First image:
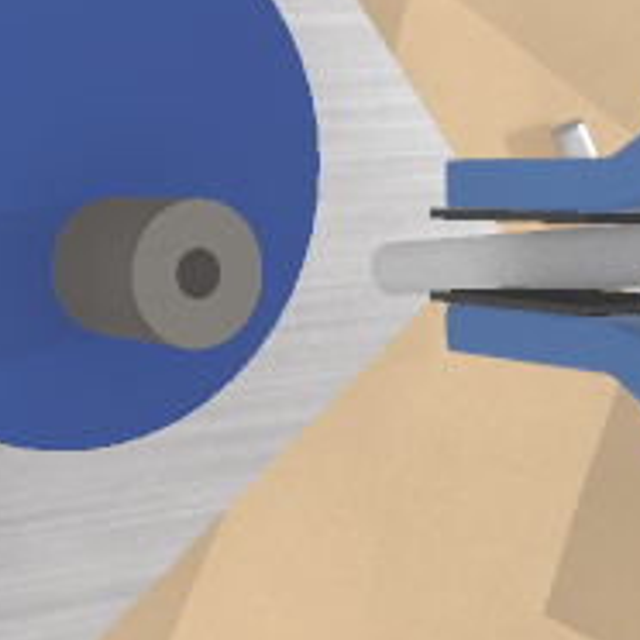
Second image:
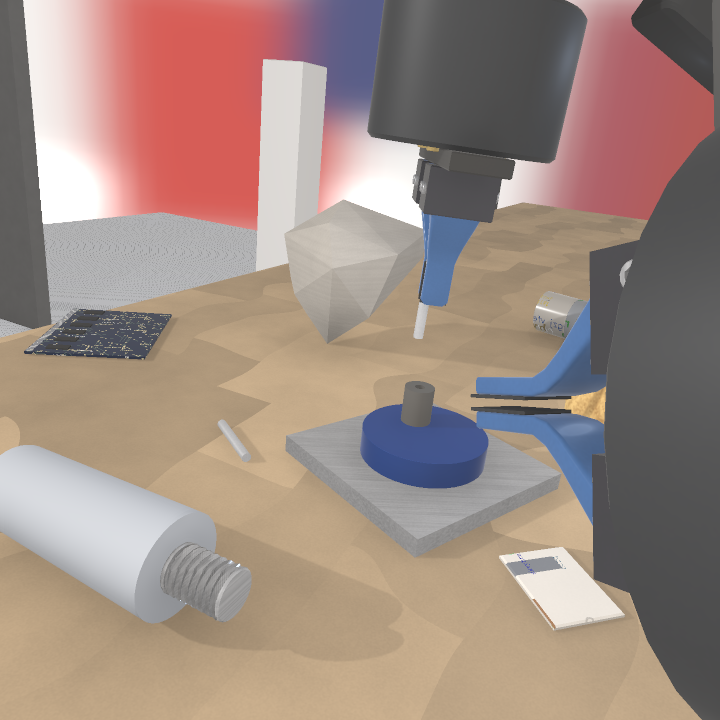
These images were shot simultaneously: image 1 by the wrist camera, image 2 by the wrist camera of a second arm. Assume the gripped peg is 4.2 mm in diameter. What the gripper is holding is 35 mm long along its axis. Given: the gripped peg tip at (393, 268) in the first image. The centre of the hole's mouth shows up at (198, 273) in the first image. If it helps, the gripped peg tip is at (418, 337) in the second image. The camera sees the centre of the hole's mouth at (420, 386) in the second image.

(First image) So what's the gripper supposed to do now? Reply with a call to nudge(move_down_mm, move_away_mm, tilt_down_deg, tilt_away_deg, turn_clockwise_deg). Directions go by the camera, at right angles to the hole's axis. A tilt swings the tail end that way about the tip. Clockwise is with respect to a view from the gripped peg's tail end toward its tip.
nudge(1.8, -3.9, 4, 2, 0)
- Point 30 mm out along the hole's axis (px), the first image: (399, 292)
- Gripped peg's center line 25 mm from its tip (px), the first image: (607, 256)
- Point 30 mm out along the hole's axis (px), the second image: (428, 323)
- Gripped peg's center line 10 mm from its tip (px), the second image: (421, 315)
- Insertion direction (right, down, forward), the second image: [-0.10, 0.93, 0.35]
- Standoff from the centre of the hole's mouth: 24 mm
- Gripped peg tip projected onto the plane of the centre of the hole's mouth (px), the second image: (411, 387)
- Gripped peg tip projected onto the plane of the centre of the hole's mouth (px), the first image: (236, 256)
